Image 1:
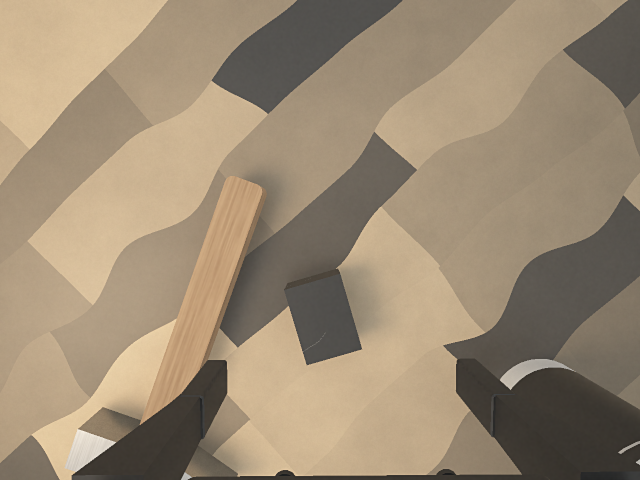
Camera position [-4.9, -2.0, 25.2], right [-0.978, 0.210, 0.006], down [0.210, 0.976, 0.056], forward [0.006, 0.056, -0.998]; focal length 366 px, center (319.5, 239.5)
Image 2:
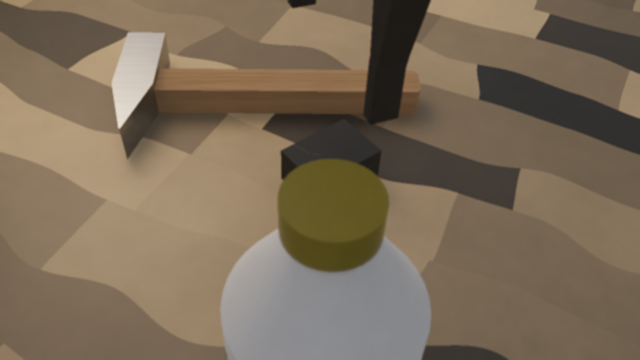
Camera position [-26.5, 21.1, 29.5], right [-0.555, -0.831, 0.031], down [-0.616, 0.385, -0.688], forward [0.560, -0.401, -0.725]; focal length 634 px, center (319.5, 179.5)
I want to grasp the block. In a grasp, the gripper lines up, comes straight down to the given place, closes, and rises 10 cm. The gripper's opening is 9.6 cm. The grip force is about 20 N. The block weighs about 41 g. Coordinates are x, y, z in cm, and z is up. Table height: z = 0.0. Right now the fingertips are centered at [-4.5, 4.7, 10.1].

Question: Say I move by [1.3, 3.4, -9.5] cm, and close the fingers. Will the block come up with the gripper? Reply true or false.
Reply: false

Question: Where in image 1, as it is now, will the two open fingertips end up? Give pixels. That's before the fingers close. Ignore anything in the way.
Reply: [253, 369] and [393, 368]

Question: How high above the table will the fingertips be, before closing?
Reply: 0.7 cm

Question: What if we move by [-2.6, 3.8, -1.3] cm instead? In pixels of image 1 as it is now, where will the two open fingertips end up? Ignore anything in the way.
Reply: [307, 431] and [515, 430]

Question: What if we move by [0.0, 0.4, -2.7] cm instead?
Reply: [242, 360] and [436, 359]
